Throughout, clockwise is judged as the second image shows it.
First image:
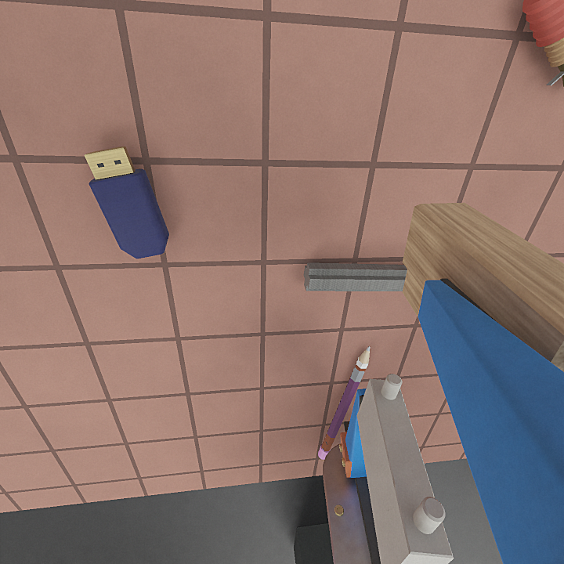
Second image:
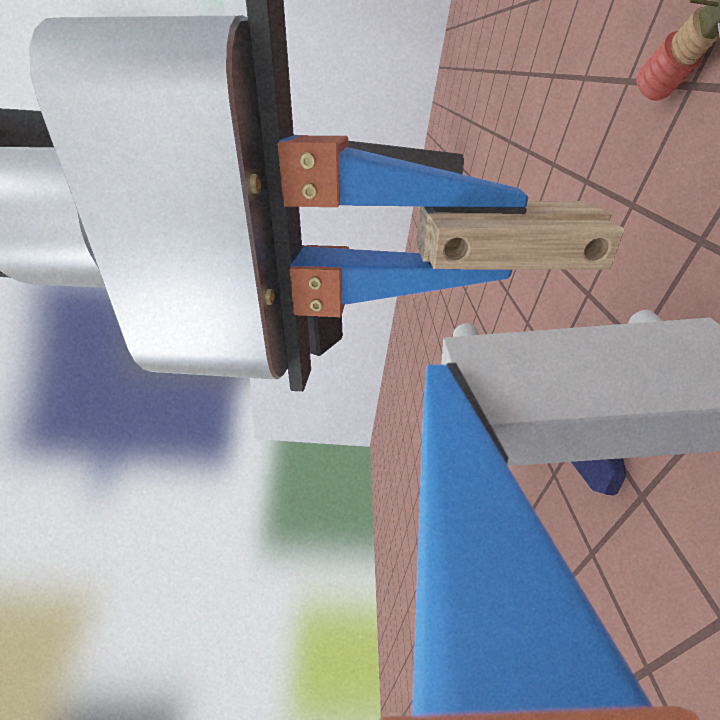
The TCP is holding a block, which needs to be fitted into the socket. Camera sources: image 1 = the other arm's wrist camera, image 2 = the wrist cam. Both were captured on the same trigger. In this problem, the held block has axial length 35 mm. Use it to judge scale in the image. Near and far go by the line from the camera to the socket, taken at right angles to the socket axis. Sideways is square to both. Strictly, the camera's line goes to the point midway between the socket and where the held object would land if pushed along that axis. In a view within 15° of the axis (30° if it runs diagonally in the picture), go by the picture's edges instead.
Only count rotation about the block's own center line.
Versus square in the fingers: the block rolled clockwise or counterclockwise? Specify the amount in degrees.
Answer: Counterclockwise, 4°

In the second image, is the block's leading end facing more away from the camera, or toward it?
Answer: Away

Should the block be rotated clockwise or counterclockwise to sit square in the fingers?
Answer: Clockwise
